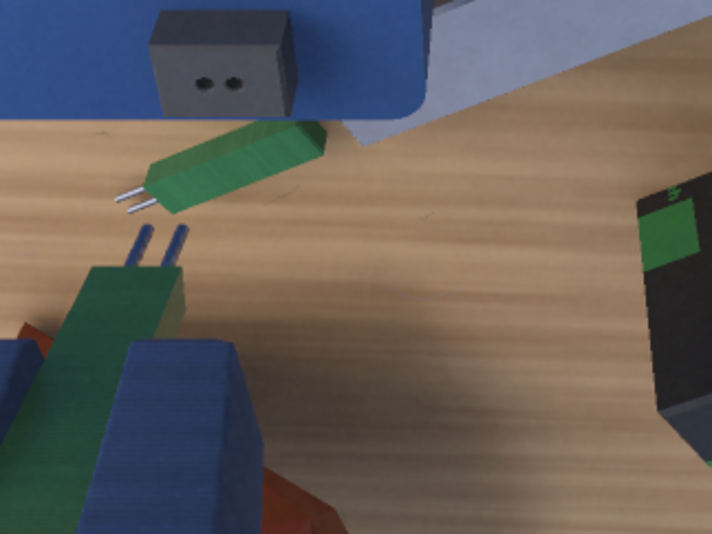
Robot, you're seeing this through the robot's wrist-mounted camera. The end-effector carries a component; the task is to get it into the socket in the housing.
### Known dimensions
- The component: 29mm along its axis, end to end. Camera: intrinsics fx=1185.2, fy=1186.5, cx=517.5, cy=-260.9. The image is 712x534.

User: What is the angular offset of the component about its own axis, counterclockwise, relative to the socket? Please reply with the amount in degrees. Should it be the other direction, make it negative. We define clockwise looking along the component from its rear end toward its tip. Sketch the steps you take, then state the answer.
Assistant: Across its tip, its midline runs from (141, 229) to (189, 229)
Matched to the socket, that would run from (141, 229) to (189, 229)
So it's rolled about 0°
So: 0

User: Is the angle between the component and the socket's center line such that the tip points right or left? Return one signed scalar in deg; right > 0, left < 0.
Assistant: +5

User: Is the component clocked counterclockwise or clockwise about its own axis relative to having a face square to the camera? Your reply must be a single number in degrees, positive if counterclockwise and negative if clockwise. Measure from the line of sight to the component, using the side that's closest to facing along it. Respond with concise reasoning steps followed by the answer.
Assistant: Across its tip, its midline runs from (141, 229) to (189, 229)
Square to the camera, that would run from (142, 221) to (187, 238)
So it's rolled about 25° counterclockwise
So: +25

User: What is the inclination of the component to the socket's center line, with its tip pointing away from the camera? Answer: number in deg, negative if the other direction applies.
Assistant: +15

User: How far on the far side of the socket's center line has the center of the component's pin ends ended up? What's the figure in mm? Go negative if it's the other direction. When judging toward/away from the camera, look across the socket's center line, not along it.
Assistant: -2.7

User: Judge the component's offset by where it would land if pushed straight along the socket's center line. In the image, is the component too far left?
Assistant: Yes

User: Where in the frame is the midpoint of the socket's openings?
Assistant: (219, 84)

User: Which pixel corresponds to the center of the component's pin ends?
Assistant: (165, 229)

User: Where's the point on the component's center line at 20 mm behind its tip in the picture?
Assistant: (62, 462)

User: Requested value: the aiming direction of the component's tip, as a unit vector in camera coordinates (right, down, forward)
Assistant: [0.00, -0.26, 0.97]

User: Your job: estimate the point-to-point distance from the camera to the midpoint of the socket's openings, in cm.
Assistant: 10.9 cm

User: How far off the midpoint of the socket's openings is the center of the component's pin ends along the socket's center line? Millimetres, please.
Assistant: 16.5 mm

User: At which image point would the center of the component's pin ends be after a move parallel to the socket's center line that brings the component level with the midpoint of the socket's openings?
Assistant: (214, 60)

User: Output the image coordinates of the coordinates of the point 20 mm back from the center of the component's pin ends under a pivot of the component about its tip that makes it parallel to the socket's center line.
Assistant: (77, 527)
